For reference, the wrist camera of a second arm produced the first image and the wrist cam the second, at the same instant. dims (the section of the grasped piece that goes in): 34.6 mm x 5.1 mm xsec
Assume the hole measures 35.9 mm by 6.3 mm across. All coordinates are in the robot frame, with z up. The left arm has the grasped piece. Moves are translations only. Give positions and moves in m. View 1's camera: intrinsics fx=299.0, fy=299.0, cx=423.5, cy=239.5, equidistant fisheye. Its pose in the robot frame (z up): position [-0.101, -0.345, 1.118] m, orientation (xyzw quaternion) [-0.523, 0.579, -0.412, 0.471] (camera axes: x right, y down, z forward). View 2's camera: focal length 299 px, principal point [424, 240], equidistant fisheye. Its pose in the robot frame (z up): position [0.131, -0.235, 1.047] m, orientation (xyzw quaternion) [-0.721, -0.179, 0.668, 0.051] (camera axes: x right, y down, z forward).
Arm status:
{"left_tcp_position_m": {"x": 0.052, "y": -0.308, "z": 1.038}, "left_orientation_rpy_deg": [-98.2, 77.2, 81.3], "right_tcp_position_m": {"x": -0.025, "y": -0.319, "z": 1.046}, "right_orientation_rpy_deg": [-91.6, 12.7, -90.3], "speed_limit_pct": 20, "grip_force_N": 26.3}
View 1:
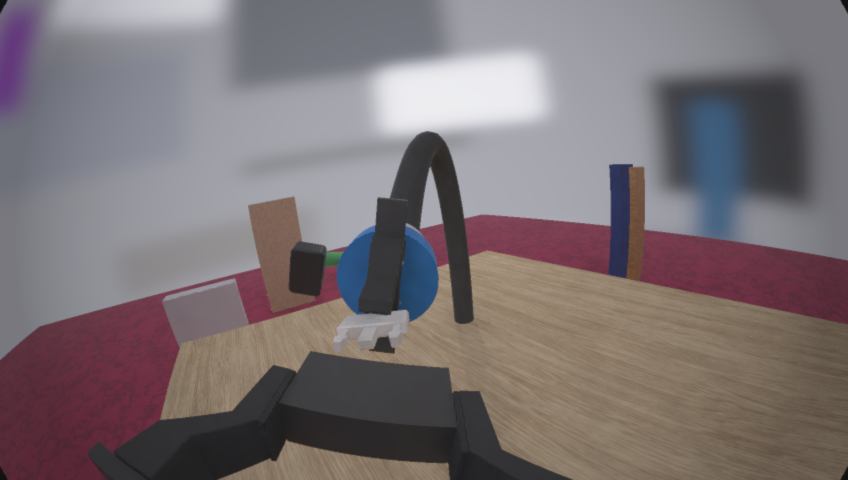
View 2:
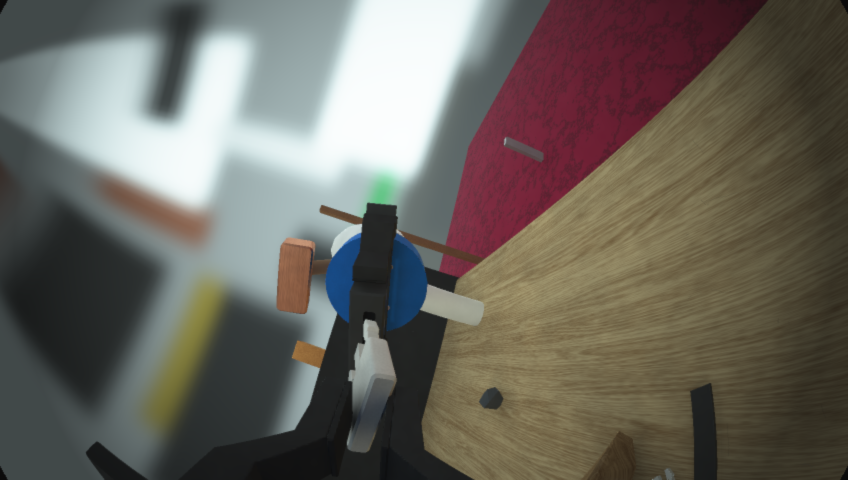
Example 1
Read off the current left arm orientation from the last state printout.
[-98.2, 77.2, 81.3]
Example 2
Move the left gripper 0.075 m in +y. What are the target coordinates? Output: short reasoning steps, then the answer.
Now at {"x": 0.052, "y": -0.308, "z": 1.038}
Move by {"x": 0.000, "y": 0.075, "z": 0.000}
x: 0.052 + 0.000 = 0.052
y: -0.308 + 0.075 = -0.233
z: 1.038 + 0.000 = 1.038
So: {"x": 0.052, "y": -0.233, "z": 1.038}
